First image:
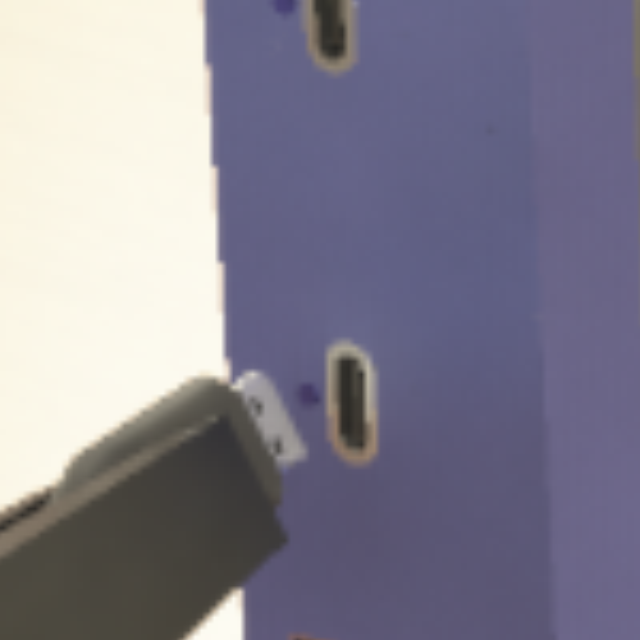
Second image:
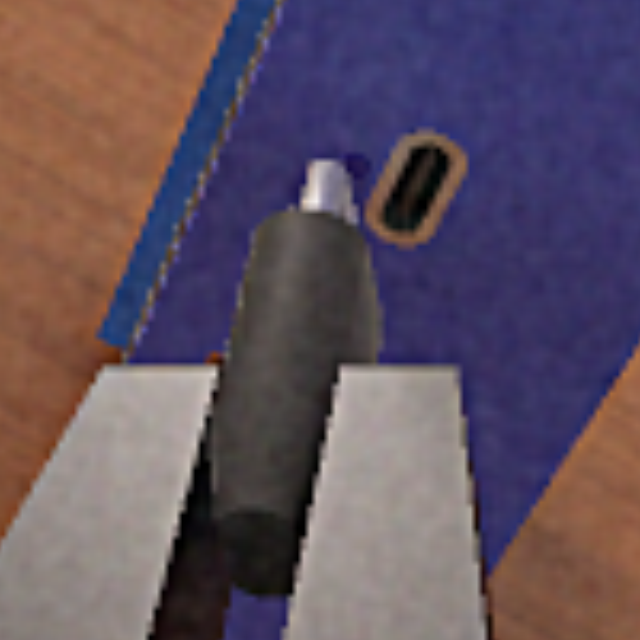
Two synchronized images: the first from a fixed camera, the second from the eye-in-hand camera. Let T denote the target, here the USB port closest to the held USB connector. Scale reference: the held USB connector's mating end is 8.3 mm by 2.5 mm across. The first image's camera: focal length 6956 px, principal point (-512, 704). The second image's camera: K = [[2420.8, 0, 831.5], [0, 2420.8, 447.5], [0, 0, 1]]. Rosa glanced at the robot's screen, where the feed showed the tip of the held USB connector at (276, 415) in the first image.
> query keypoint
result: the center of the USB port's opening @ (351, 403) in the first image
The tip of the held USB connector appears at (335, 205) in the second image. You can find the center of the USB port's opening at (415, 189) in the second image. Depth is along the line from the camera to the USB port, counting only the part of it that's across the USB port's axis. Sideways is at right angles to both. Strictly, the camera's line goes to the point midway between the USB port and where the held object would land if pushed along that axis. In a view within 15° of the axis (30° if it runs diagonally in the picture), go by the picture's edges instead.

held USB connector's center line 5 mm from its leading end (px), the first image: (244, 437)
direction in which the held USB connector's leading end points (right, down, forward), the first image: [0.59, -0.38, 0.71]
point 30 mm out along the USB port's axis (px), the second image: (311, 511)
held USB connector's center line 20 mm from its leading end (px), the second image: (289, 426)
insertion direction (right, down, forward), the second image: [0.08, -0.70, 0.70]
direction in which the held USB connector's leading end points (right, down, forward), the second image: [0.00, -0.74, 0.68]
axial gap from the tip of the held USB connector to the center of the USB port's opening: 4 mm
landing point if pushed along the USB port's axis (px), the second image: (349, 166)
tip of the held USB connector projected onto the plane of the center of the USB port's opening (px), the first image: (306, 398)

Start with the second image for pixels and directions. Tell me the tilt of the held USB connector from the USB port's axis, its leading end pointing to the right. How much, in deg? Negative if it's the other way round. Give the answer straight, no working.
-5

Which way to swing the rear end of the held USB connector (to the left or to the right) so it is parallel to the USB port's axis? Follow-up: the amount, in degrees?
5° left

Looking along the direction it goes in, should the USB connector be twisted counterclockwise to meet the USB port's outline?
No.

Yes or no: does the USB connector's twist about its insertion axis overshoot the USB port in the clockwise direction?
No

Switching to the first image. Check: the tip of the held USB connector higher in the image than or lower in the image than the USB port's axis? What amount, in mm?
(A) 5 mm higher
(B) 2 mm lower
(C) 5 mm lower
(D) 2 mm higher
D

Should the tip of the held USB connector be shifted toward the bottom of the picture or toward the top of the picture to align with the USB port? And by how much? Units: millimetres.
2 mm down
